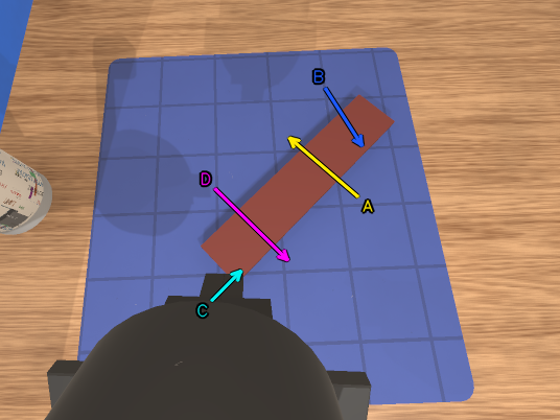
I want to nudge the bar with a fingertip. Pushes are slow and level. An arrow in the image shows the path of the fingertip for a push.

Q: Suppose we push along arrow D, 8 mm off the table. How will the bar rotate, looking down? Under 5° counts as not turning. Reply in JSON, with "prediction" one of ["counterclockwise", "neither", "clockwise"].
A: {"prediction": "counterclockwise"}
